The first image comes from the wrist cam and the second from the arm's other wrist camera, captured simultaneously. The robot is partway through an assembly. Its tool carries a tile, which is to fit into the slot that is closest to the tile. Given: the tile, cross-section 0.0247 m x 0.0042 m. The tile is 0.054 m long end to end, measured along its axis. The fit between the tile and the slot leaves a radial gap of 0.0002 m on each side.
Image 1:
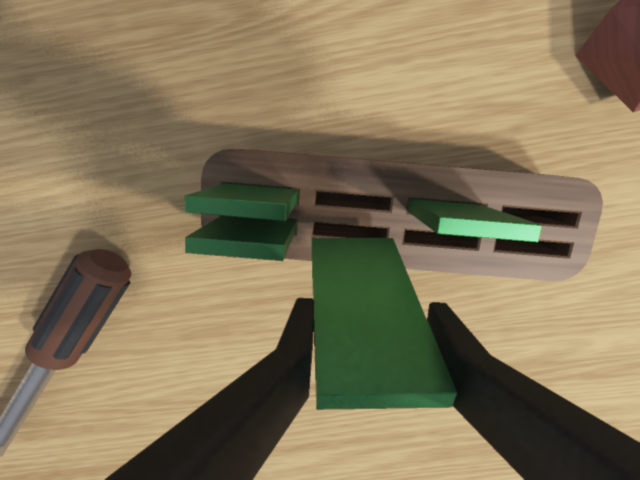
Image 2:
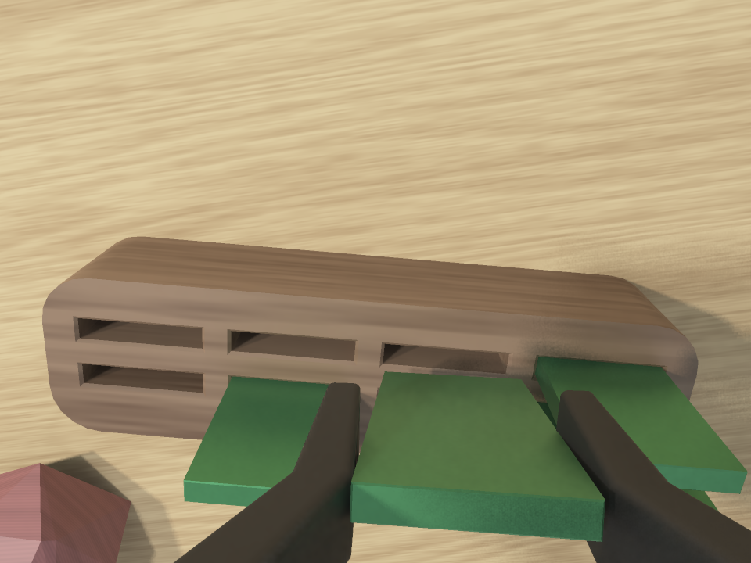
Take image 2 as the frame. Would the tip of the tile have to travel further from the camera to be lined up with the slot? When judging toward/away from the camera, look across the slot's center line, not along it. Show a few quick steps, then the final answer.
Image 2: tip at (451, 386), slot at (445, 360)
Image 1: tip at (352, 243), slot at (349, 231)
Let g be the gap along the axis, d the offset away from image 2's camera, and s the offset to the right in image 2
s ≈ 0.3 mm
In image 2 it looks 4.8 mm out along the axis: 0.47 g + 0.88 d = 4.8
In image 1 it looks 3.6 mm out along the axis: 0.22 g - 0.97 d - 0.09 s = 3.6
Solving: g = 12.1 mm, d = -1.0 mm
=> Yes
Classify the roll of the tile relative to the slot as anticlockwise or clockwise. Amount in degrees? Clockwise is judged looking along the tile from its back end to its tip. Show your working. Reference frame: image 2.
Across its tip, its midline runs from (384, 382) to (520, 390)
Matched to the slot, that would run from (384, 378) to (520, 394)
So it's rolled about 3° anticlockwise
=> 3° anticlockwise
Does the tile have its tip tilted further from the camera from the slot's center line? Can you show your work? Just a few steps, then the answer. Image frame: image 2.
If it were straight, the tile would be seen about 31° from end-on
It's seen about 13° from end-on
Its back end leans 31 - 13 = 18° nearer to the camera, so its tip points further from the camera
=> Yes
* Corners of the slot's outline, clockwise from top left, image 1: (313, 222), (387, 228), (386, 241), (312, 235)
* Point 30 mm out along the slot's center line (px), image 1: (357, 257)
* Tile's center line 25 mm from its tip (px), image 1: (363, 296)
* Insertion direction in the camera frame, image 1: [0.02, -0.24, 0.97]
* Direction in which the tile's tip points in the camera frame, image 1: [-0.04, -0.51, 0.86]
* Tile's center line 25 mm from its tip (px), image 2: (459, 426)
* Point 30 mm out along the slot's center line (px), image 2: (461, 450)
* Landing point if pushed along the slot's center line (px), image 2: (446, 356)
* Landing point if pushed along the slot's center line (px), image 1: (349, 234)
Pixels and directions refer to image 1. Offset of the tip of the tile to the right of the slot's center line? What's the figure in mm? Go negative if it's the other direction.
-0.1
